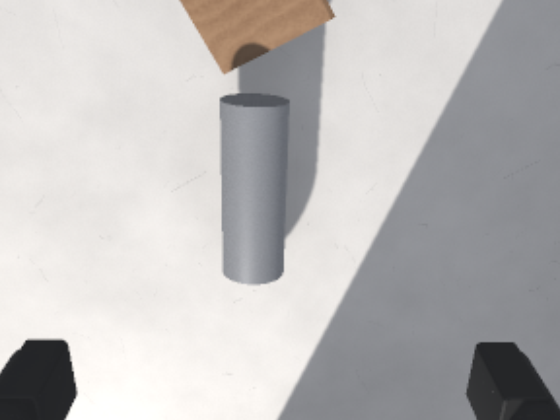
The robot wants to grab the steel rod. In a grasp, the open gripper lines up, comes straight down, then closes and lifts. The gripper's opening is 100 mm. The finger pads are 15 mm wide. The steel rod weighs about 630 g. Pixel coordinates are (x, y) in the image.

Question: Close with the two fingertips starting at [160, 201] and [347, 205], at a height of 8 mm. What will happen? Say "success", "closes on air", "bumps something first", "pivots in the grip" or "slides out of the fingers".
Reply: success
